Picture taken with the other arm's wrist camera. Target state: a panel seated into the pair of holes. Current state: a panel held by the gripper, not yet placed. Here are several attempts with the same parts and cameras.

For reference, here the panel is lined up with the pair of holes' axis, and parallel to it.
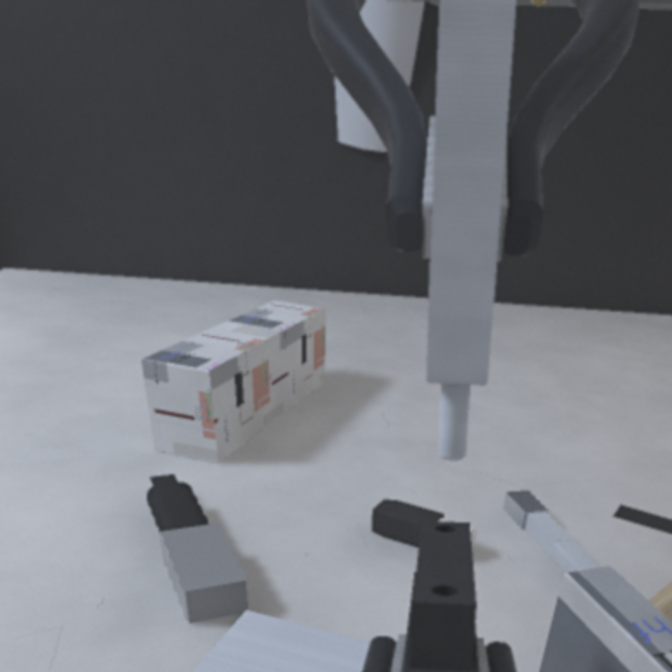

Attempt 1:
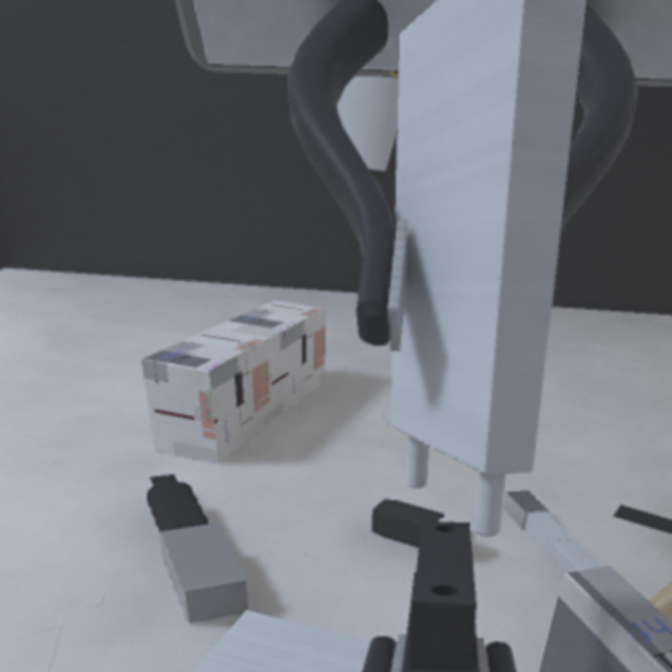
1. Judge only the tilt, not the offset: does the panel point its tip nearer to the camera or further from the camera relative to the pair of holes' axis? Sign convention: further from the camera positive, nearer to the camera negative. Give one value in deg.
-1
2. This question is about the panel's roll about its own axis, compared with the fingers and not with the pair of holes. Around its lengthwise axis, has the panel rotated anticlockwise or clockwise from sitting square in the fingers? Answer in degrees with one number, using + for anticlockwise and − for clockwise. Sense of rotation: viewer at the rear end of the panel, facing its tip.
24
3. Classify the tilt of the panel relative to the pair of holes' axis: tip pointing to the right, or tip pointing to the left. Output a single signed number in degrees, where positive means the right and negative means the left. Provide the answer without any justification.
0
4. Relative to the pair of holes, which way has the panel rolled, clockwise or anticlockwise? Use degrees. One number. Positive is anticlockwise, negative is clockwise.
24
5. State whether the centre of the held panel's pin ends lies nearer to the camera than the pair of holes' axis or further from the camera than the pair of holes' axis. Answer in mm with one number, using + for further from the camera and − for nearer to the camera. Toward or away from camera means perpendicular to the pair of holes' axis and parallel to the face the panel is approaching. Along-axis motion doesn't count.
5.0
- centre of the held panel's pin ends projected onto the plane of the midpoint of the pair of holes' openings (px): [446, 547]

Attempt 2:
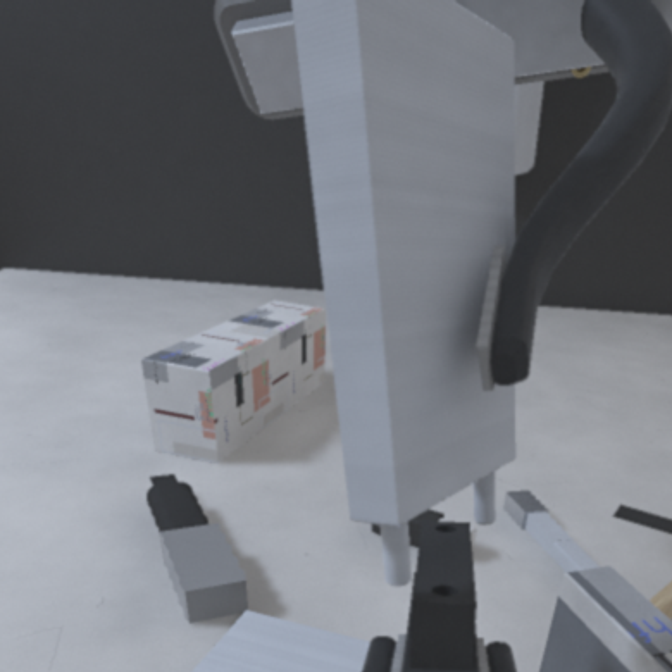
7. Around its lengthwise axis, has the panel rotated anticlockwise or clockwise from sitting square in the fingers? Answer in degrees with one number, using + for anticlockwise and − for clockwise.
-15
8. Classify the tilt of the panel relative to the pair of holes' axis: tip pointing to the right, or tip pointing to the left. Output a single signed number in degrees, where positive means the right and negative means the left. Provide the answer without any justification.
6
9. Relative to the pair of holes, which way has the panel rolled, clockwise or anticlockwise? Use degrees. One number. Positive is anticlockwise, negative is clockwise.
-28
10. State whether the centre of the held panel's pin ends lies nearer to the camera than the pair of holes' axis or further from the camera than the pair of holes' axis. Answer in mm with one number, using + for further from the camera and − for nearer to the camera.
-6.1
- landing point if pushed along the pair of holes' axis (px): [445, 567]

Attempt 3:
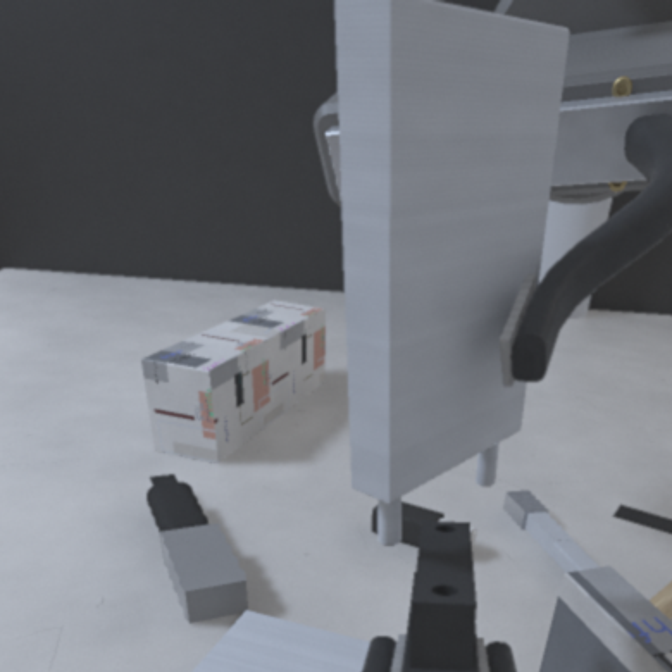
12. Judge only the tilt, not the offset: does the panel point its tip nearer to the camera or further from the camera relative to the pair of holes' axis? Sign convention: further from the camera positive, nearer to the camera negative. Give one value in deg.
11
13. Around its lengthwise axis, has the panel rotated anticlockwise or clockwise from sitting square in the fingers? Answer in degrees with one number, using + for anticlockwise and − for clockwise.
-19
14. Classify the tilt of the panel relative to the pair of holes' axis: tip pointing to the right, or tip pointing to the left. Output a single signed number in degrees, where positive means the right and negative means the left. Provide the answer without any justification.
0
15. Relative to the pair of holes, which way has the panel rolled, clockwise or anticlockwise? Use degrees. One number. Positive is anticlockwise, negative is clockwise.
-35
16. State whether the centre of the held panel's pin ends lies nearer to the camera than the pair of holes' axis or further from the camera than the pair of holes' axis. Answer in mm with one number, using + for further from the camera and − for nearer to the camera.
14.2
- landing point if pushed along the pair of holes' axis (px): [440, 533]

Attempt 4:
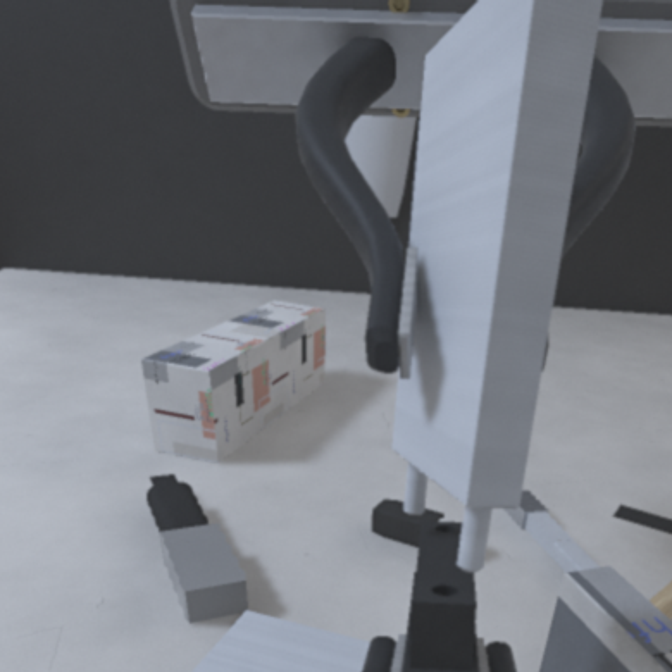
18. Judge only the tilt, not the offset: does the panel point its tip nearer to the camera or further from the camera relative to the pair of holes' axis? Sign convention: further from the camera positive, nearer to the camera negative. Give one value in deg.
-3
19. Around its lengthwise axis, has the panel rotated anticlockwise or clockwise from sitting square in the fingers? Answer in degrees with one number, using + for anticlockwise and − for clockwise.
19
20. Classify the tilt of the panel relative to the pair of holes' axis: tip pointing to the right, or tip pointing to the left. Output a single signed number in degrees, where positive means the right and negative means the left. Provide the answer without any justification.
-4
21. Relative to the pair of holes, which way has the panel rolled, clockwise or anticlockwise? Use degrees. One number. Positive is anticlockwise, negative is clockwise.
19
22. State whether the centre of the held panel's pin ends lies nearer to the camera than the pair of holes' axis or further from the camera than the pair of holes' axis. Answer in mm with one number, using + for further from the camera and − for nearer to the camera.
-2.9
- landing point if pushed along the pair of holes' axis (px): [437, 560]

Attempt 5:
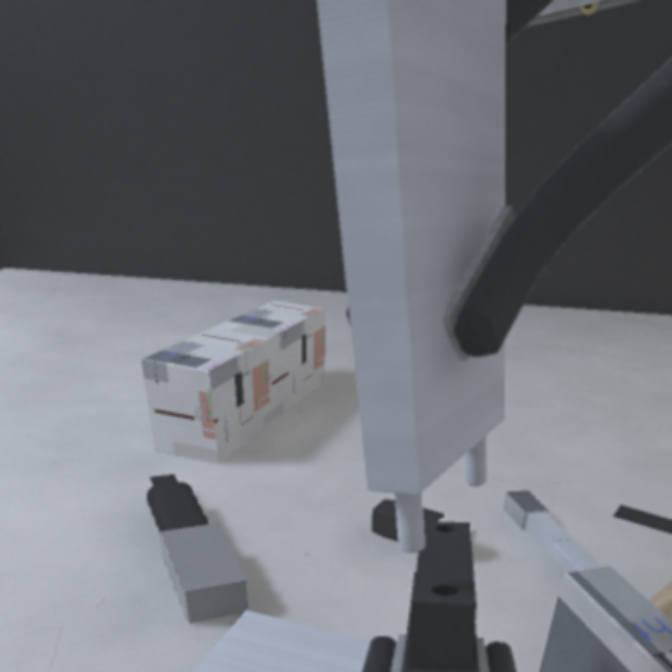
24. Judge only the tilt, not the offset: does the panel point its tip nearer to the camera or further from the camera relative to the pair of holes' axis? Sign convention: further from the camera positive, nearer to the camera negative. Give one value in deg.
5
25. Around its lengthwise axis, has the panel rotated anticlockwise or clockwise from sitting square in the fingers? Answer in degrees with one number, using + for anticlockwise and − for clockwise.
14
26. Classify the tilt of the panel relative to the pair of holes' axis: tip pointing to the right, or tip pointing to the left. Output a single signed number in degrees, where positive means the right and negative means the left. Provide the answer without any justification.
5
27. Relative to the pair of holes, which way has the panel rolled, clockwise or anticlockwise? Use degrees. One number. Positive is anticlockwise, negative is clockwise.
-21
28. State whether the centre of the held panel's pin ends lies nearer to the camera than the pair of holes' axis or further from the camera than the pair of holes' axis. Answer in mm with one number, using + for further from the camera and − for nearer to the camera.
0.0
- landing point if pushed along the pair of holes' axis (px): [445, 556]

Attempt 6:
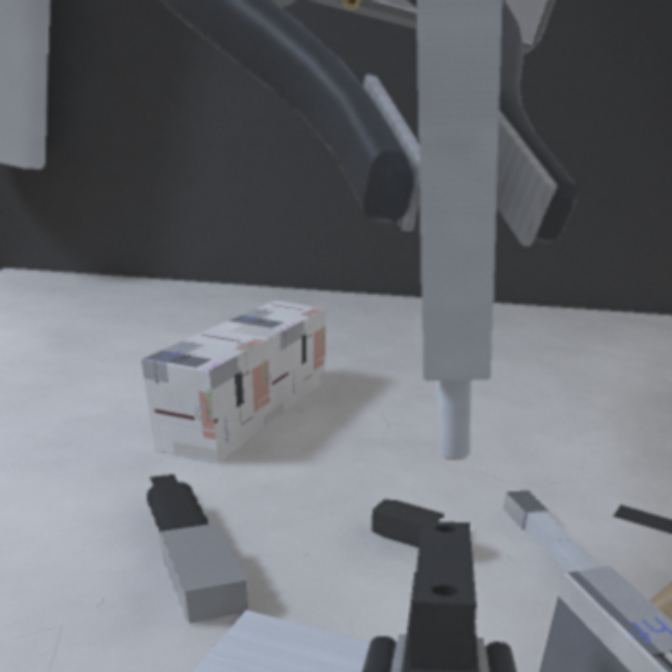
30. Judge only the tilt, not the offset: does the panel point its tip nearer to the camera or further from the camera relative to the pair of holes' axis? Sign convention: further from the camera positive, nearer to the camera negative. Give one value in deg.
4
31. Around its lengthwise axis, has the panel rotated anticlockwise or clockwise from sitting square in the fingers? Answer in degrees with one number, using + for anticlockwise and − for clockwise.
-26
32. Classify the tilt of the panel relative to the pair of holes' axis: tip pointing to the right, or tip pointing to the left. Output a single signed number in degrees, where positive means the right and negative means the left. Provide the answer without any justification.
3
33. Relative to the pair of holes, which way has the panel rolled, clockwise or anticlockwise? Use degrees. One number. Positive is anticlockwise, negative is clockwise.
2
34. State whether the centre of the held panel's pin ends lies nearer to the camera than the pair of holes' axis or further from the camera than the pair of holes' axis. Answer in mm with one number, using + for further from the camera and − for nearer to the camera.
-8.2
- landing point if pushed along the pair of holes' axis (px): [443, 571]

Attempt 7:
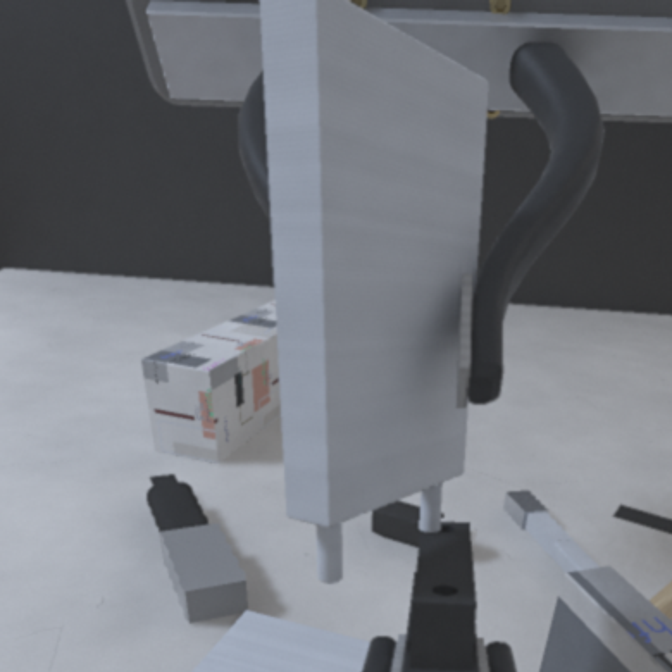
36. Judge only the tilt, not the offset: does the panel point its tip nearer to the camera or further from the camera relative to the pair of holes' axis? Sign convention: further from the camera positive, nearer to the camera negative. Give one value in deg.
0
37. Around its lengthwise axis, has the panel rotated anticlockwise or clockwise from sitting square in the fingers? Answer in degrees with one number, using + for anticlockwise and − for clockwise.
-30
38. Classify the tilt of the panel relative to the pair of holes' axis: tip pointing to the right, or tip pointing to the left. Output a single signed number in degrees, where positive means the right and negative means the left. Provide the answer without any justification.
0
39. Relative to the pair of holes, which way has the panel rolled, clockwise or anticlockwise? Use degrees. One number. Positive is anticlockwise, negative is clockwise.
-30
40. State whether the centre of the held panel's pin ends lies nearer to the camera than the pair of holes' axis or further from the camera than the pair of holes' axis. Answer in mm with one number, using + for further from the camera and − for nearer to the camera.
0.0
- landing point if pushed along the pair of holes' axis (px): [385, 554]
